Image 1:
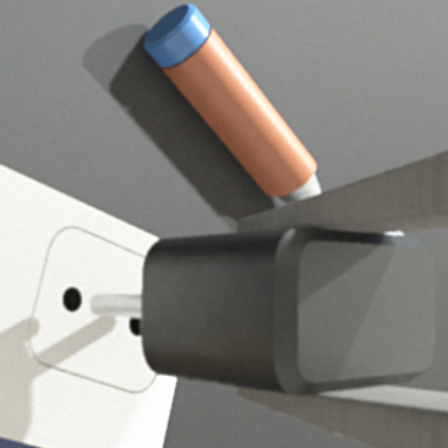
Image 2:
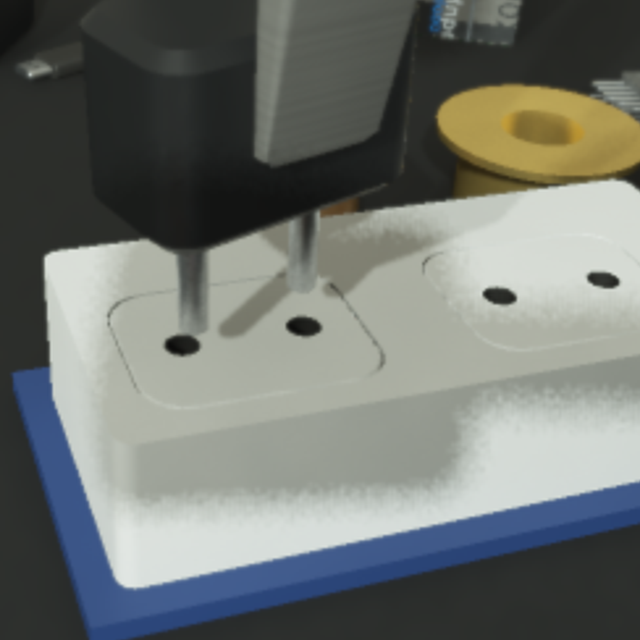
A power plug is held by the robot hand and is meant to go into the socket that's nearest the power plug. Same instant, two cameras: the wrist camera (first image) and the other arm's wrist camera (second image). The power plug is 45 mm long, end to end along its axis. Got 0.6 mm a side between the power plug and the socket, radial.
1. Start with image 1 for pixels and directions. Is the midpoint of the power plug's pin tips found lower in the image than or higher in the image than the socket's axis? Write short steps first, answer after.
Tip at x=130, y=304, socket at x=105, y=312
Gap along the axis ≈ 6.2 mm
Pushed straight in, it lands at x=108, y=303
Its miss has a component of 8.6 px up in the image
Scale that way ≈ 4.68 px/mm
Offset = 8.6 / 4.68 = 1.8 mm
Final answer: higher
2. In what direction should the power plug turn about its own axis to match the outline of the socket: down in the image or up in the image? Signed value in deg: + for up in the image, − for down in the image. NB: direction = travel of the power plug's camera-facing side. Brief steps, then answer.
Across its tip, its midline runs from x=130, y=314 to x=130, y=293
Matched to the socket, that would run from x=128, y=313 to x=132, y=294
So it's rolled about 17° down in the image
Final answer: 17
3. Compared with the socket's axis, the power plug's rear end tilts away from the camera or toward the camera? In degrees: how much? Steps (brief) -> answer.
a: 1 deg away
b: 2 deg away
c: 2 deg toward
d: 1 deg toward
Tip at x=130, y=304
30 mm back along its center line: x=271, y=307
If it were straight, that would be at x=267, y=306
The difference has a component of 4.4 px away from the camera
At about 3.99 px/mm, that's 4.4 / 3.99 = 1.1 mm
Its rear end leans asin(1.1 / 30) = 2° that way, so its tip points toward the camera
Final answer: b
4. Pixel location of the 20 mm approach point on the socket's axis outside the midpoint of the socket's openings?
x=182, y=314
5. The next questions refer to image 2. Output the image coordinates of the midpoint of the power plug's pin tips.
x=248, y=307
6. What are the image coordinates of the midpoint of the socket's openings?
x=244, y=335
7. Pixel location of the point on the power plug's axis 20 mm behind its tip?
x=250, y=183
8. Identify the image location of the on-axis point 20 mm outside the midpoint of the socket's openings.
x=250, y=216
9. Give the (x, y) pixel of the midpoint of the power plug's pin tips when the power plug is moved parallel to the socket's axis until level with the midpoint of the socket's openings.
x=247, y=343
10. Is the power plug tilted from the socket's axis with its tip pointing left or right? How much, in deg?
2 deg right
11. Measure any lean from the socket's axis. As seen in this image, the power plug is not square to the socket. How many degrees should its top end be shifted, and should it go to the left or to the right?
2 degrees, to the right
